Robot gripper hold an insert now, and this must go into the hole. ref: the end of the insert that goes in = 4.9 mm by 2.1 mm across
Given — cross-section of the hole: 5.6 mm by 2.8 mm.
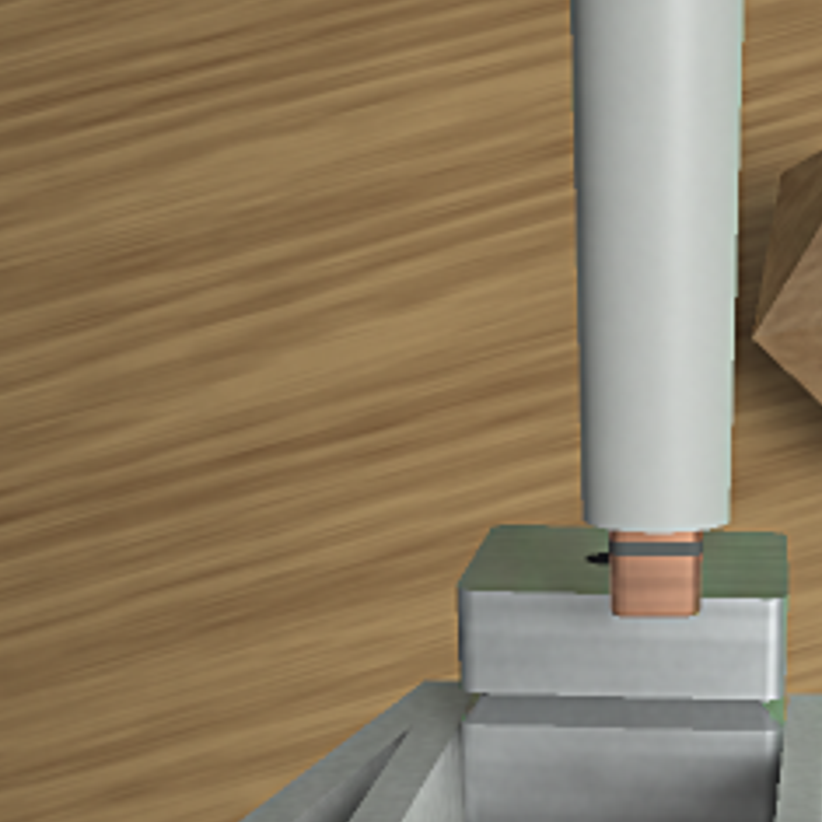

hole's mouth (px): (631, 559)
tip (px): (655, 611)
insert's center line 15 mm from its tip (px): (656, 330)
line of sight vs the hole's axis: 76°

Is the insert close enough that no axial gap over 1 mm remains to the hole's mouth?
yes
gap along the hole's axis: 0.7 mm
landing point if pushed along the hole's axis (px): (655, 623)
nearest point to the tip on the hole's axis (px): (631, 548)
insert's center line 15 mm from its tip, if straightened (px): (656, 330)

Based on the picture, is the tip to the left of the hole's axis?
no

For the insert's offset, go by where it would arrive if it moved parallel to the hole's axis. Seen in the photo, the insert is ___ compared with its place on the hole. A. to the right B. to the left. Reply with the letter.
A

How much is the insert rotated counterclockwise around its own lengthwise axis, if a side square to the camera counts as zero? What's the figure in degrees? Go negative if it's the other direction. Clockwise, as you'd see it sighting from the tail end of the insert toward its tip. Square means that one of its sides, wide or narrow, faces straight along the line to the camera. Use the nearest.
4

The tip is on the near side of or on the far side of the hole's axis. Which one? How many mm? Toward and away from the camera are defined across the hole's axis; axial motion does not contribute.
13.8 mm to the near side

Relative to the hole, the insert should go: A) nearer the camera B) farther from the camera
B

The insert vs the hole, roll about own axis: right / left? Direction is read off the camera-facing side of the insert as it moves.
right
